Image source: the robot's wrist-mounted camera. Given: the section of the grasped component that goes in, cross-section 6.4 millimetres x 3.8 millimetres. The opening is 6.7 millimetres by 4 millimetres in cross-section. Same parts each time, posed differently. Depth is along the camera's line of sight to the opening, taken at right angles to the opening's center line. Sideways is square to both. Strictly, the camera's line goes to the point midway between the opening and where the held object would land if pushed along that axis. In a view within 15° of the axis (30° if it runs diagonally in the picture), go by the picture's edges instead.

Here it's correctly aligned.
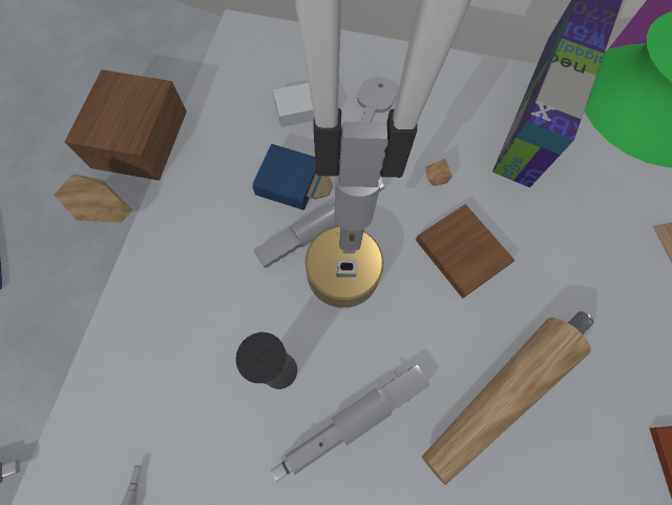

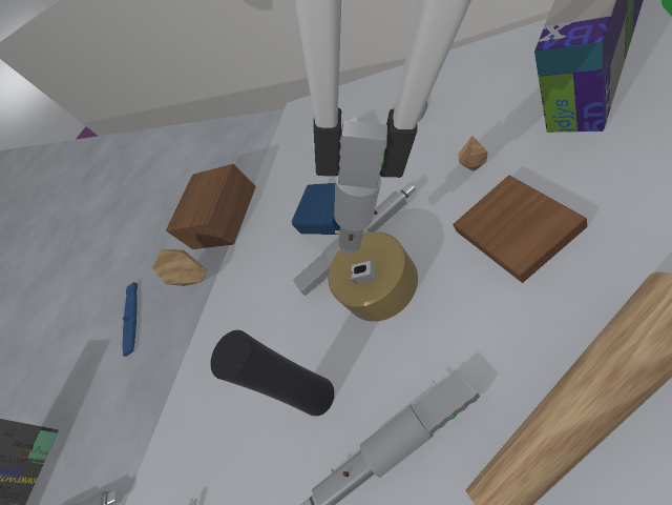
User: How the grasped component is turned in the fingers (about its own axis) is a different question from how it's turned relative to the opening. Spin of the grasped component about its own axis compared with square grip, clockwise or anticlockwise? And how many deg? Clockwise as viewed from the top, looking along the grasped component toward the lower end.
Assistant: Clockwise, 6°

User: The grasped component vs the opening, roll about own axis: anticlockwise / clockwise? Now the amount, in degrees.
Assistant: Clockwise, 7°

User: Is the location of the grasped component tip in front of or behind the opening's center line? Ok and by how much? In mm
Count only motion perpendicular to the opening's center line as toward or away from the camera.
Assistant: Behind, 4 mm

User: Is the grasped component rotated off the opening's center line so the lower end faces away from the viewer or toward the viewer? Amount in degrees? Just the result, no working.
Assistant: Away, 29°

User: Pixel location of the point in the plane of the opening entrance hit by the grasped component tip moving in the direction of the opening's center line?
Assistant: [359, 262]

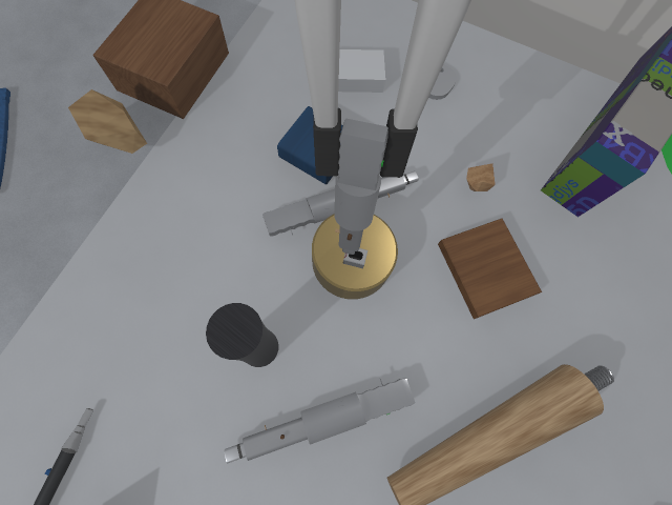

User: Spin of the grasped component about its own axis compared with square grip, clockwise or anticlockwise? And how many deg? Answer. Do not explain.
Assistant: Clockwise, 12°

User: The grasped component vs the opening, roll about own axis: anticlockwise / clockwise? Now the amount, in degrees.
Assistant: Anticlockwise, 1°

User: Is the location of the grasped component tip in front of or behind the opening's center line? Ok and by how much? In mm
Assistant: 0 mm

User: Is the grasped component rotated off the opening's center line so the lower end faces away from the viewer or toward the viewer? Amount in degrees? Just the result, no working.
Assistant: Toward, 2°

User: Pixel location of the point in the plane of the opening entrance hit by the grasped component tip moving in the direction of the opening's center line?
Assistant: [348, 251]

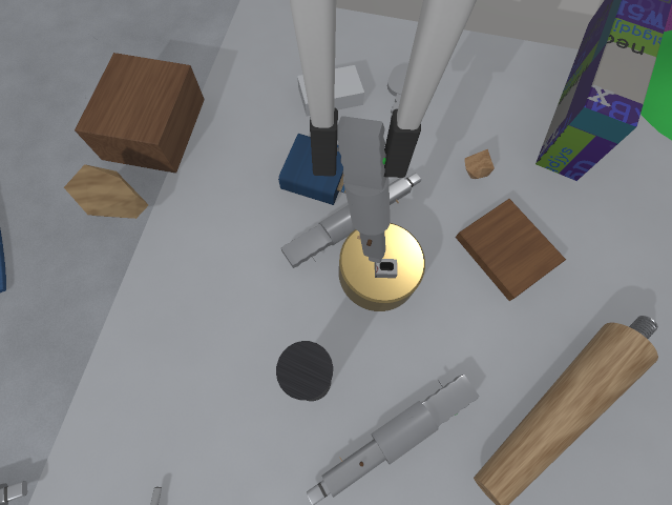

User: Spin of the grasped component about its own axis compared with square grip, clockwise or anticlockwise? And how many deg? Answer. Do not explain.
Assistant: Clockwise, 16°

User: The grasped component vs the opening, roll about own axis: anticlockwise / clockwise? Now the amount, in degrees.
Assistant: Clockwise, 16°

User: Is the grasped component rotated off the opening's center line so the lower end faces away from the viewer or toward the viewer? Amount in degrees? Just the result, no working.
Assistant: 0°

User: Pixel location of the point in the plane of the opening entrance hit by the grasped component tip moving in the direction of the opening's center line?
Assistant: [374, 263]

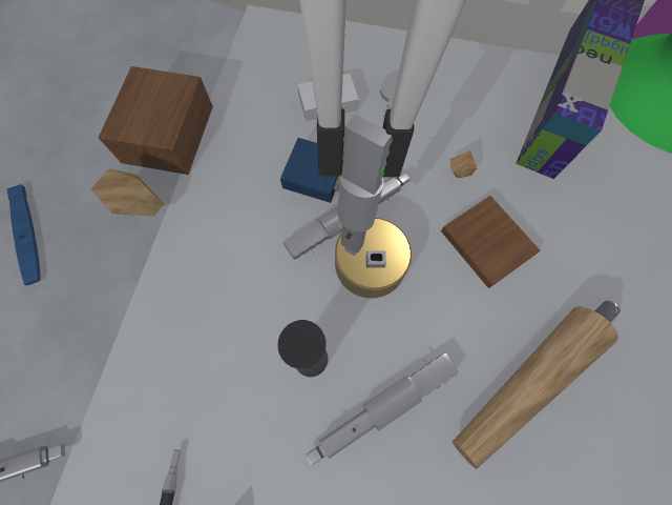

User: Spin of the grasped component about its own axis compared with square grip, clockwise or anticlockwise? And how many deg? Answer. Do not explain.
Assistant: Clockwise, 32°

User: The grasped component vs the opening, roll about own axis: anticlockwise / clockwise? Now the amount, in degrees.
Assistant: Clockwise, 32°

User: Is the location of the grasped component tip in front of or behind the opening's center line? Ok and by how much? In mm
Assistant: In front, 9 mm

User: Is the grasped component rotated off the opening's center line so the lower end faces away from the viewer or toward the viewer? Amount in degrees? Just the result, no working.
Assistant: Toward, 1°

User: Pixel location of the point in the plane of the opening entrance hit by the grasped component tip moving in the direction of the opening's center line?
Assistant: [349, 267]

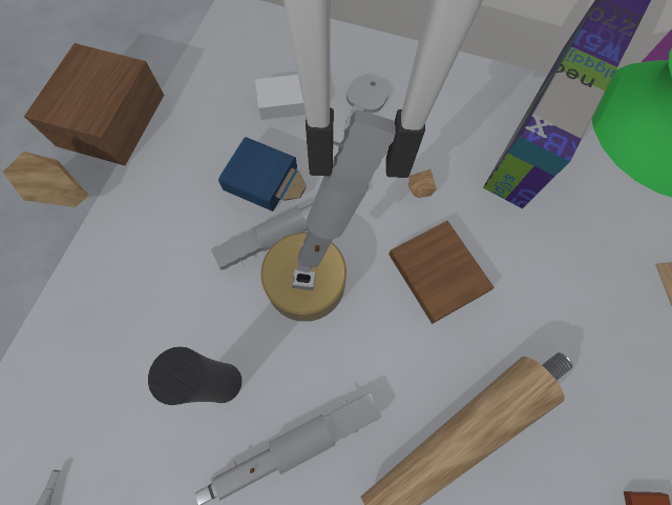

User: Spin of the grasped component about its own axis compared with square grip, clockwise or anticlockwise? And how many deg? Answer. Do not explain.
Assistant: Clockwise, 5°

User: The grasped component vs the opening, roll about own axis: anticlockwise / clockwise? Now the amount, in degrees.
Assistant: 0°

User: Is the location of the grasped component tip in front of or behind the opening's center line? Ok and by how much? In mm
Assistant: Behind, 1 mm

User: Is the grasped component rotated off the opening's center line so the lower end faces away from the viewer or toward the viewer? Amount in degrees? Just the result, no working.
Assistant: Toward, 6°

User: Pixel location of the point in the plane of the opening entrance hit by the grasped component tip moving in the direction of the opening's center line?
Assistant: [305, 276]

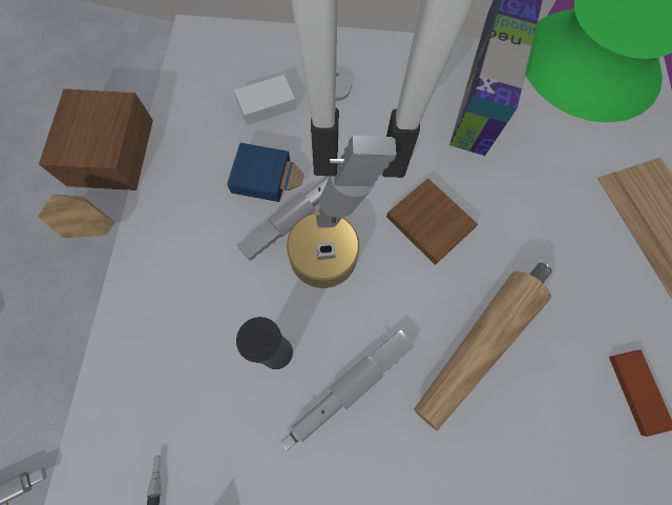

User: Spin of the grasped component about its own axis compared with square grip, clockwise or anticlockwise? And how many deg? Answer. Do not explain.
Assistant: Anticlockwise, 3°

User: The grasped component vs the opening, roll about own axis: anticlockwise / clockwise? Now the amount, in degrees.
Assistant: Clockwise, 4°

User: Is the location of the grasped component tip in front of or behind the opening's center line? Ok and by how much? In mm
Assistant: In front, 1 mm

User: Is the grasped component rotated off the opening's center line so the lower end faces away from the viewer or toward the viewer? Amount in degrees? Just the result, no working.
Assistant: Away, 9°

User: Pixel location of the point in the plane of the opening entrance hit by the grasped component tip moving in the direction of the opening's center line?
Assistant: [324, 250]

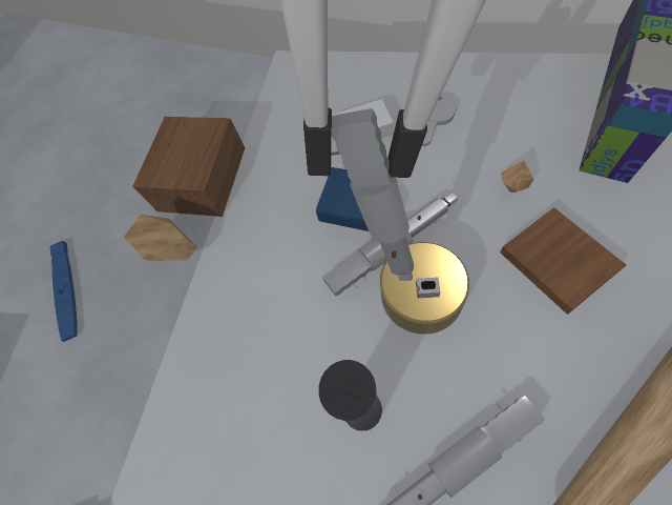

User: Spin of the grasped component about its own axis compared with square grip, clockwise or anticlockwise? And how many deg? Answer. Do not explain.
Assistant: Clockwise, 7°

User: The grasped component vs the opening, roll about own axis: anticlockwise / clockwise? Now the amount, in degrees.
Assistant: Clockwise, 6°

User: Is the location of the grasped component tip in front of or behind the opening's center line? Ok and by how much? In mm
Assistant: In front, 3 mm

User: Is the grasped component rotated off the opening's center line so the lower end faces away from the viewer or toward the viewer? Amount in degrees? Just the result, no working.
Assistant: Toward, 5°

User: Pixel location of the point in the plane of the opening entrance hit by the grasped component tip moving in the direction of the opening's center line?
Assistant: [405, 287]
